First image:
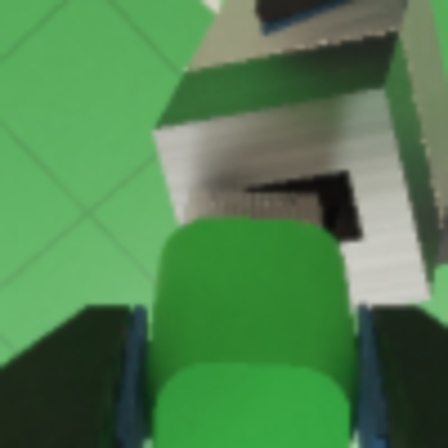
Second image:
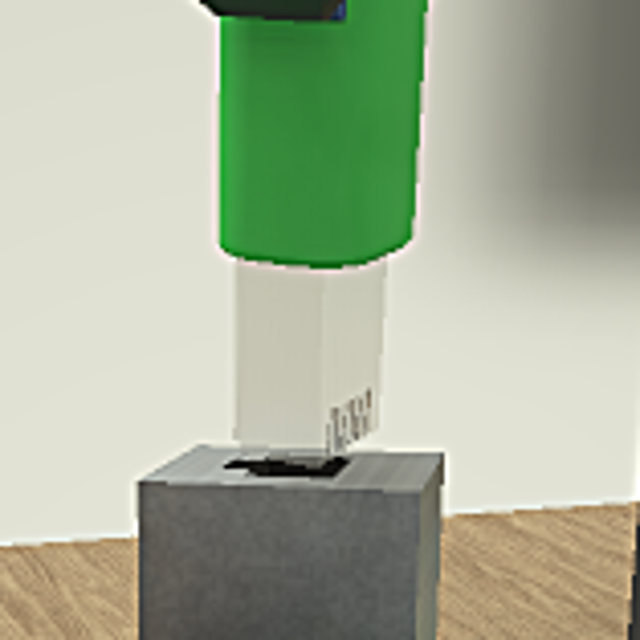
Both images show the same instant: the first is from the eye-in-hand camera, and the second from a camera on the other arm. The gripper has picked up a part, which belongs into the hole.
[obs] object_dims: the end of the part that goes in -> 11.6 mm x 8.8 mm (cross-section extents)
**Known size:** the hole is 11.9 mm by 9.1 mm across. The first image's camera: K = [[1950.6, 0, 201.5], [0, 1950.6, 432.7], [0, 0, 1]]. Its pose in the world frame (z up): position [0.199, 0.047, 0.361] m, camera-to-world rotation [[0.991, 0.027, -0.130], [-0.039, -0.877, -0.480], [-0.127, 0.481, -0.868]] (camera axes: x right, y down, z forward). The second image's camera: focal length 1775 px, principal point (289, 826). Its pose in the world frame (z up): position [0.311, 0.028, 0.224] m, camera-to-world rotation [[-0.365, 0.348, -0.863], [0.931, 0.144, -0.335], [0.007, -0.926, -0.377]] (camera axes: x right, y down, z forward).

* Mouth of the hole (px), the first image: (292, 215)
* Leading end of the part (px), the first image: (251, 226)
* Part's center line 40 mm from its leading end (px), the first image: (251, 409)
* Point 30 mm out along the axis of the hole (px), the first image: (239, 369)
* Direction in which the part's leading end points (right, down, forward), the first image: [0.02, -0.42, 0.91]
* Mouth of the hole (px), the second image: (300, 466)
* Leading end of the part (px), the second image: (310, 444)
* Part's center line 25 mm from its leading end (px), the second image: (321, 102)
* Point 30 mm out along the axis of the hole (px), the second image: (306, 40)
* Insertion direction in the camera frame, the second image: [-0.01, 0.94, 0.33]
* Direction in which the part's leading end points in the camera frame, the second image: [-0.03, 0.87, 0.49]
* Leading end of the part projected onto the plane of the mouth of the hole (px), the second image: (309, 460)
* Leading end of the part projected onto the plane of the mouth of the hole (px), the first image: (253, 220)

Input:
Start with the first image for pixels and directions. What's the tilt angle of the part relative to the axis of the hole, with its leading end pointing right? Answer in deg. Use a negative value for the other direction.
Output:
-7

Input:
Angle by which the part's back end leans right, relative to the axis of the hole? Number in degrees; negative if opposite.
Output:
+7

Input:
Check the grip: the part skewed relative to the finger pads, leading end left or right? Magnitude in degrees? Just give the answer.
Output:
0°

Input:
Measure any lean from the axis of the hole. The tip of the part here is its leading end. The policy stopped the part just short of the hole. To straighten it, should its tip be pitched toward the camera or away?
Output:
Its tip should be pitched toward the camera.

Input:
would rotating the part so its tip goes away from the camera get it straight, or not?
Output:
no

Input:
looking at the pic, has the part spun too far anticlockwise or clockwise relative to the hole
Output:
clockwise

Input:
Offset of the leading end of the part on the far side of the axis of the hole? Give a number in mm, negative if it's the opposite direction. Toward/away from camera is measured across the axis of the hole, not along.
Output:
+1.8

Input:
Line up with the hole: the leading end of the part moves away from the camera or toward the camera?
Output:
Toward
